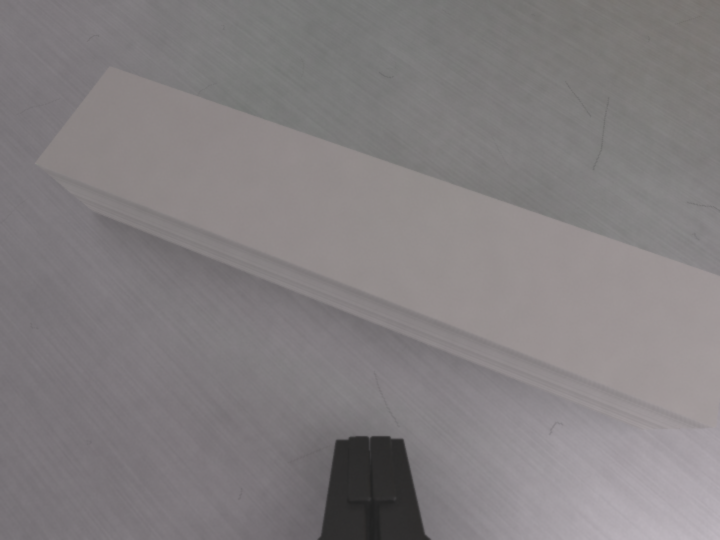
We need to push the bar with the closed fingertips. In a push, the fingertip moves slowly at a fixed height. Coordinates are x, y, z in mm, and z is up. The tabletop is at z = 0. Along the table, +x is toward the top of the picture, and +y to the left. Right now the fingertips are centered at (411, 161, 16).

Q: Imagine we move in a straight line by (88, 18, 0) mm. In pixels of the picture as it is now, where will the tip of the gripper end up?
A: (316, 189)

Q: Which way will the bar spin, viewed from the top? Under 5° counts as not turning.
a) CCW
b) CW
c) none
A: b

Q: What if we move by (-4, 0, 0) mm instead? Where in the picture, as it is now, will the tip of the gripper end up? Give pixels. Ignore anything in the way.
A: (369, 487)
